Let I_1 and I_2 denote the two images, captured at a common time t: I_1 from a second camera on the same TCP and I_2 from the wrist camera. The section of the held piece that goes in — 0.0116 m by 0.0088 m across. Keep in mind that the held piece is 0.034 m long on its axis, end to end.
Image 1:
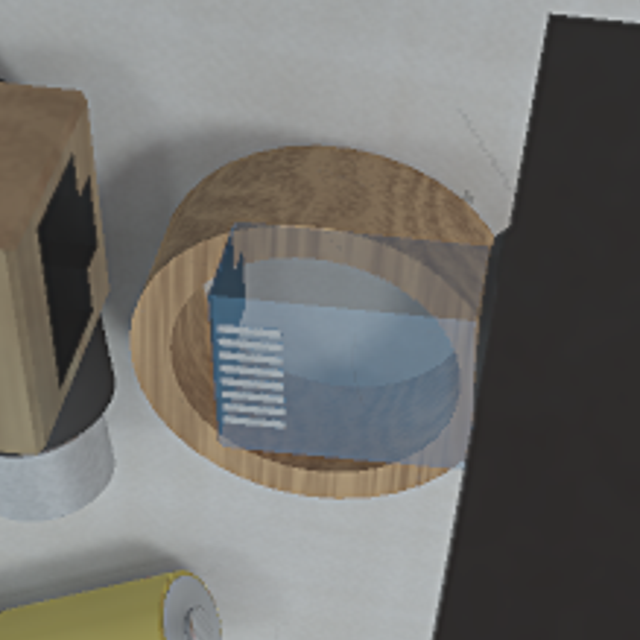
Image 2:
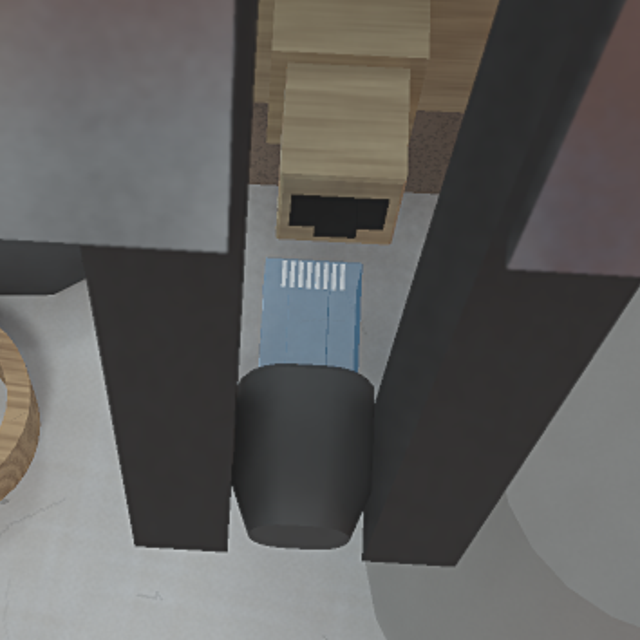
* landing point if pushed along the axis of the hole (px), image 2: (315, 208)
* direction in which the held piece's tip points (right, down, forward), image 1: [-0.99, -0.10, -0.04]
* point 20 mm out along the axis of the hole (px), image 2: (331, 358)
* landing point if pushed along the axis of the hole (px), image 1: (68, 319)
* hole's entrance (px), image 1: (66, 272)
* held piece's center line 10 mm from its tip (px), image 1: (398, 351)
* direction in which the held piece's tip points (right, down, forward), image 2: [0.07, -0.96, 0.27]
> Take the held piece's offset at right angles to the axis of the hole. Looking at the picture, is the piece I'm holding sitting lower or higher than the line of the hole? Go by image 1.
lower
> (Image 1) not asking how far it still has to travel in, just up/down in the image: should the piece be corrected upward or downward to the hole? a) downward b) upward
b
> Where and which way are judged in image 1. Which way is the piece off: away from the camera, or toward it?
away
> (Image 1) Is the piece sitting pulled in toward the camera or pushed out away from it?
Pushed out away from the camera, 1.4 mm.
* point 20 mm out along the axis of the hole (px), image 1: (417, 307)
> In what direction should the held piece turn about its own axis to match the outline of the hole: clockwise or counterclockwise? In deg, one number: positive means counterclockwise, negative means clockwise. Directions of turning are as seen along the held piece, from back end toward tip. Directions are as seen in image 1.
0.4
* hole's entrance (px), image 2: (338, 212)
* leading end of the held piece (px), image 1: (225, 334)
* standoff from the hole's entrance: 9.0 mm
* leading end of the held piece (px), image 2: (311, 272)
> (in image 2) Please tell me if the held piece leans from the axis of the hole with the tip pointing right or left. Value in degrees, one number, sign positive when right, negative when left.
0.0
